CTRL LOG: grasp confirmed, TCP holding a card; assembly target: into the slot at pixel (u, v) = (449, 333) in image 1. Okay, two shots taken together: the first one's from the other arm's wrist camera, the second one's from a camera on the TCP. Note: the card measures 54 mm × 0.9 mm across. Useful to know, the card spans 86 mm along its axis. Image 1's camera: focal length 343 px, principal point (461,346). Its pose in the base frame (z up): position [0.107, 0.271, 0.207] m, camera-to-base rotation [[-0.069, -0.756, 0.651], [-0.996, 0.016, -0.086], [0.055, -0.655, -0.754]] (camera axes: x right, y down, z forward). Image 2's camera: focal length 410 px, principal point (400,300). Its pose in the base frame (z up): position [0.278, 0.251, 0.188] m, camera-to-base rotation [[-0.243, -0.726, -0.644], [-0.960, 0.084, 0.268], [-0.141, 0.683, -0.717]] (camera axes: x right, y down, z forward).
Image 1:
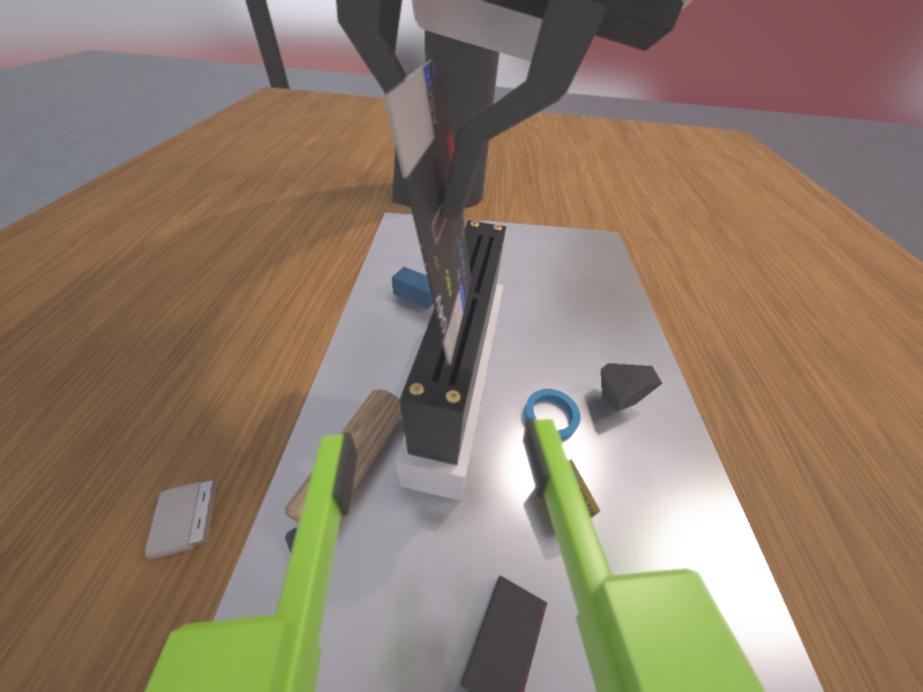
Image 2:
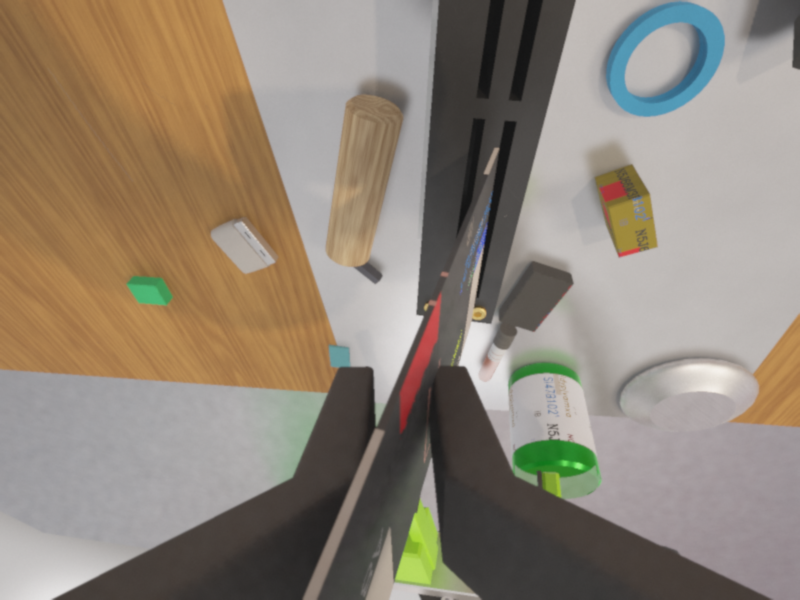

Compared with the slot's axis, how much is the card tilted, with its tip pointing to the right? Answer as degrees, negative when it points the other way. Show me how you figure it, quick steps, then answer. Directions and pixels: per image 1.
Tip at (461,317)
50 mm back along its center line: (441,205)
If it were straight, that would be at (469,207)
The difference has a component of 27.7 px to the left
At about 3.03 px/mm, that's 27.7 / 3.03 = 9.1 mm
Its rear end leans asin(9.1 / 50) = 10° that way, so its tip points to the right
Final answer: +10
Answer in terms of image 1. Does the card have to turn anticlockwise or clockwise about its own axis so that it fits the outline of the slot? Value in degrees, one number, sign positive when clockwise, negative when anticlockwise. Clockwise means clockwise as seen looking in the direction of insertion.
+2
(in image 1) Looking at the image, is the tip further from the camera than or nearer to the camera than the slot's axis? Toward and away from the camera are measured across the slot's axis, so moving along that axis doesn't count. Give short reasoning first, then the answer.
Image 1: tip at (461,317), slot at (449,333)
Image 2: tip at (480,251), slot at (463,221)
Let g be the gap along the axis, d the offset away from image 1's camera, and s the offset to the right in image 1
s ≈ 4.7 mm
In image 1 it looks 7.5 mm out along the axis: 0.68 g + 0.73 d - 0.02 s = 7.5
In image 2 it looks 7.4 mm out along the axis: 0.54 g - 0.84 d - 0.08 s = 7.4
Solving: g = 12.5 mm, d = -1.2 mm
Final answer: Nearer
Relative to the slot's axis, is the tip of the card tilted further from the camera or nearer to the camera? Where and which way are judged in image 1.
Nearer
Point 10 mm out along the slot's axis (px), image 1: (450,318)
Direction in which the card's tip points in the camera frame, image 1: [0.13, 0.69, 0.72]
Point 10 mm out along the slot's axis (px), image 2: (462,242)
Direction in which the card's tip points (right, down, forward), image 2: [0.32, -0.64, 0.70]
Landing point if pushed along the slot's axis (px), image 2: (480,224)
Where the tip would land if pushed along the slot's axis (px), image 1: (459,336)
